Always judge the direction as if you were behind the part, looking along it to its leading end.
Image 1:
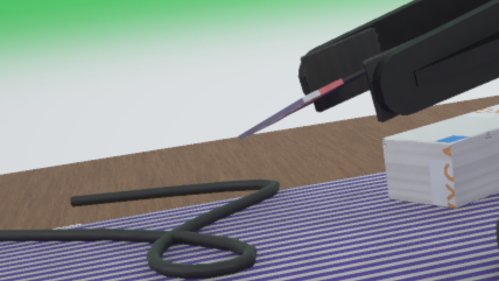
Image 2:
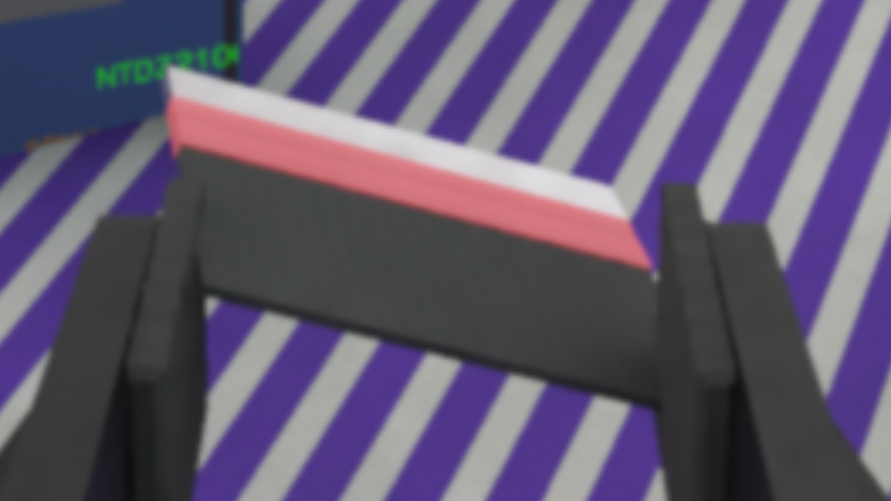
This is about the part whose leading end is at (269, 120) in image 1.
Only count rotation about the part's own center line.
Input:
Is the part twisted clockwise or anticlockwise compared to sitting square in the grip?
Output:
Clockwise
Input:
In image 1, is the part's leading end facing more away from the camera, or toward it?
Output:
Toward
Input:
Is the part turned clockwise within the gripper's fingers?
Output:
Yes
